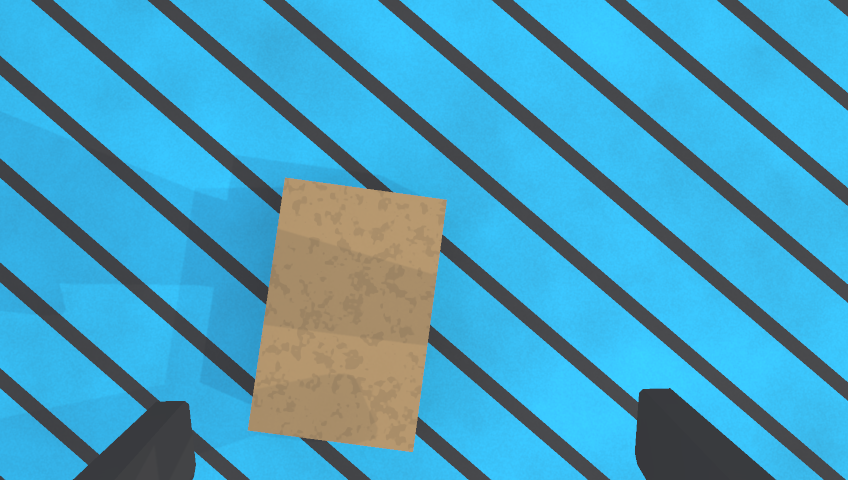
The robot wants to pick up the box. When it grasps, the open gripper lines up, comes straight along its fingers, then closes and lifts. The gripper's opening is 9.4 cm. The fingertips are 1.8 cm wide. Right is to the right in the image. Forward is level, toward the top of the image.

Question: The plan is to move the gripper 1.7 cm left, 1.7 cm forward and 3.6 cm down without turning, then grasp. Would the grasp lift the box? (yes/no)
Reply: no

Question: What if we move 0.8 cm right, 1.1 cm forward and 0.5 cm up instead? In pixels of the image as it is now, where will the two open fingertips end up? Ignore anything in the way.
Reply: (222, 389) and (683, 377)

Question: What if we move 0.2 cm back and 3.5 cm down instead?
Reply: (241, 403) and (587, 394)

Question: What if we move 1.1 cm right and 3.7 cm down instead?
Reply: (283, 393) and (622, 385)

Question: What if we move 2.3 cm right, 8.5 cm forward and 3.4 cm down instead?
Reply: (326, 86) and (665, 81)

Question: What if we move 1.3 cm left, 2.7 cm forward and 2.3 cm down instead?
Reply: (178, 297) and (550, 289)

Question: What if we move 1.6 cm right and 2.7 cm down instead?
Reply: (293, 404) and (657, 394)
